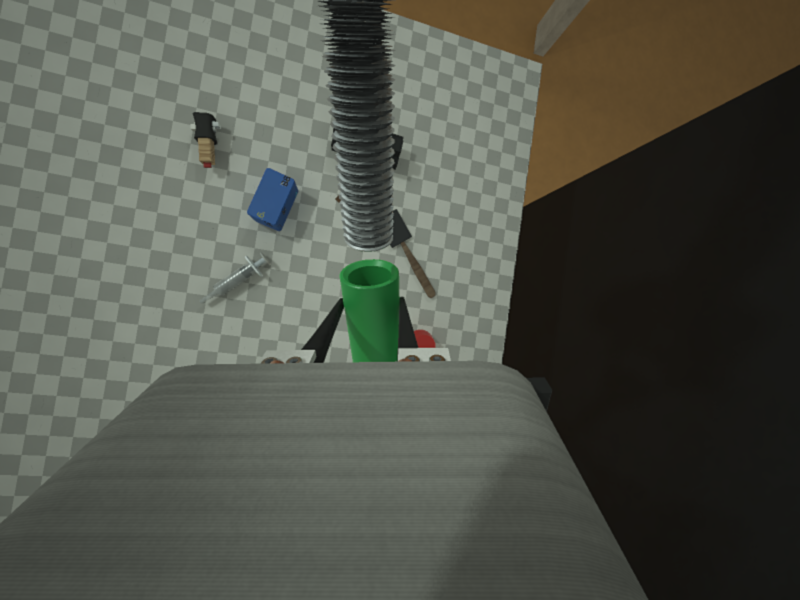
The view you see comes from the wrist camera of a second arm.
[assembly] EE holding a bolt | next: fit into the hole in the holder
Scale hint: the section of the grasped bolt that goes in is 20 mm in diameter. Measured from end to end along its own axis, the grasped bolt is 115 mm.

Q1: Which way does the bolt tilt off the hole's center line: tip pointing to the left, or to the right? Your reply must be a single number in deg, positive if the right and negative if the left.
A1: -1
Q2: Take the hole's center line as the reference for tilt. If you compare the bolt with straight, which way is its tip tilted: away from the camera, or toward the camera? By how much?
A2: Away from the camera, 9 degrees
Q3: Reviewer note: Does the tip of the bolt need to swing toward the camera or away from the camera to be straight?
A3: The tip needs to swing 9° toward the camera.
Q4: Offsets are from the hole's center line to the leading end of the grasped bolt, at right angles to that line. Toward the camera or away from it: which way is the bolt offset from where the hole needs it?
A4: Toward
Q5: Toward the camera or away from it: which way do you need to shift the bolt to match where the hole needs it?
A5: Away
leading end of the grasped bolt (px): [368, 239]
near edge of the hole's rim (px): [370, 283]
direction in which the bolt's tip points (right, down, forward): [-0.02, 0.73, 0.68]
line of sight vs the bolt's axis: 58 degrees
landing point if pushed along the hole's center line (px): [372, 283]
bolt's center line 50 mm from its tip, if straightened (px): [356, 85]
